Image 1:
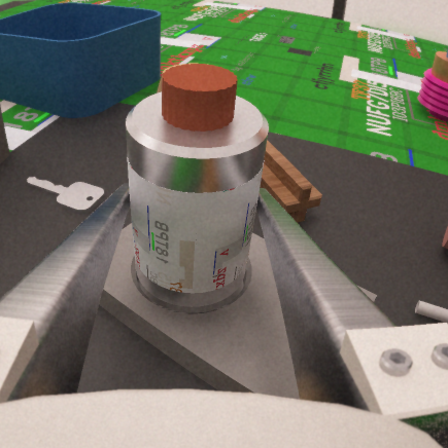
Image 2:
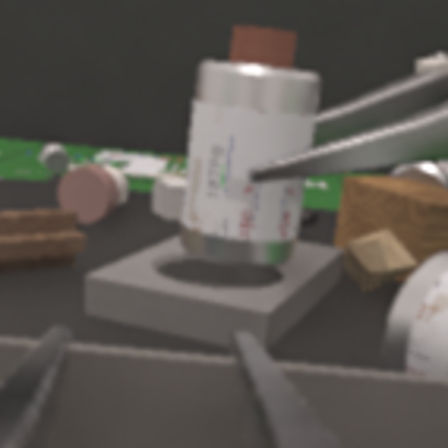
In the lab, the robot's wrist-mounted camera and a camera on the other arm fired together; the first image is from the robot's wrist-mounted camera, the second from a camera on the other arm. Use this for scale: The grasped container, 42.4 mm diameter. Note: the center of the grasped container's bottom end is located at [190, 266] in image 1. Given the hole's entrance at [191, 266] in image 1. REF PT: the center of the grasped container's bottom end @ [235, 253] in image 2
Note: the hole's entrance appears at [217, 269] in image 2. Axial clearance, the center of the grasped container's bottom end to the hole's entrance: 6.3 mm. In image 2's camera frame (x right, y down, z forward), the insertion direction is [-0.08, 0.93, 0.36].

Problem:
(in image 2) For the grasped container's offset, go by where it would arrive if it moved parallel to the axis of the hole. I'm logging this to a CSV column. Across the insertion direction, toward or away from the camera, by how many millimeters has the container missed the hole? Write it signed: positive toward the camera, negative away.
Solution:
-1.7
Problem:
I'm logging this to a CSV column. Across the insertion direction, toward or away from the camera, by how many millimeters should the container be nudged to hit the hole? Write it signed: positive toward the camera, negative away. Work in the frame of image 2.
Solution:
1.7
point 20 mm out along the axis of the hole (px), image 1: [192, 229]
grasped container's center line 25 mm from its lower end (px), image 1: [192, 218]
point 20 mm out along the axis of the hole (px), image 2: [222, 216]
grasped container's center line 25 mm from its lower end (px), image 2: [244, 186]
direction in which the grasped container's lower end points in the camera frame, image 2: [-0.11, 0.93, 0.34]
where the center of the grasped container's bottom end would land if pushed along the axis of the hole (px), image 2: [233, 270]
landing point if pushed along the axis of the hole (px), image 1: [190, 277]
